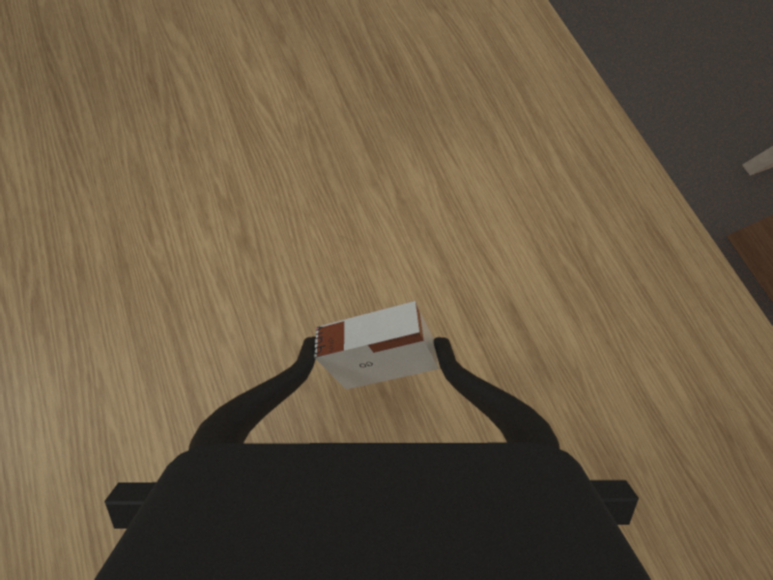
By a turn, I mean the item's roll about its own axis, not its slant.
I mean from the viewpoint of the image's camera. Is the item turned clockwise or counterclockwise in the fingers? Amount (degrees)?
21 deg counterclockwise
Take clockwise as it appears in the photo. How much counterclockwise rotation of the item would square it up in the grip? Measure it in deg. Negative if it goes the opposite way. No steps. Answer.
-21
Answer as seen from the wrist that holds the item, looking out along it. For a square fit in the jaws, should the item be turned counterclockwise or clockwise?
clockwise
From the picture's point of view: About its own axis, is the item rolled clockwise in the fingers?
no
